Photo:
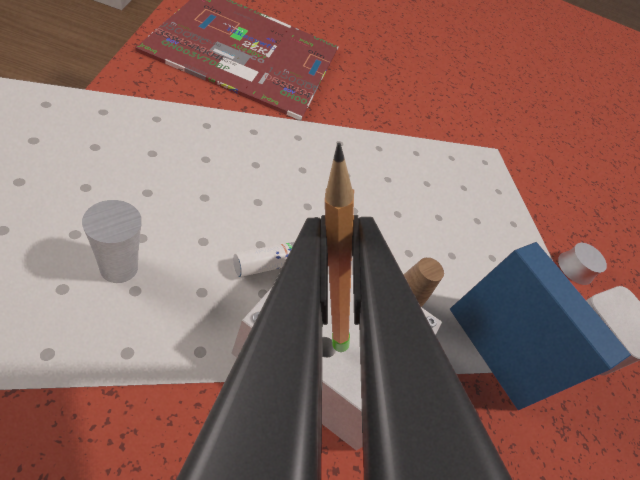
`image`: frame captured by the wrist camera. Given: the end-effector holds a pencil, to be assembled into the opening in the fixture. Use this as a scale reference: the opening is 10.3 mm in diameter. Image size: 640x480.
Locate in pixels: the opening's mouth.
[325, 347]
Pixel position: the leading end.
[341, 344]
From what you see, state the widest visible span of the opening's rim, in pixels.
22 px
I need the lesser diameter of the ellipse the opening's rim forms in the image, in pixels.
20 px
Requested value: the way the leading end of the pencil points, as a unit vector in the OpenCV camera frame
[0.04, 0.51, 0.86]
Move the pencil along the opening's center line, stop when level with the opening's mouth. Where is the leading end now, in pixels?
[338, 347]
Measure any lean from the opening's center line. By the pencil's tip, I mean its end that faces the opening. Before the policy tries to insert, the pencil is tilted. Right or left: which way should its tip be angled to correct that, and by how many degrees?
Left, 18 degrees
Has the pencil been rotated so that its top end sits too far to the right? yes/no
no
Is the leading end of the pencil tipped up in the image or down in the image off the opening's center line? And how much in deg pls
Up, 6 degrees
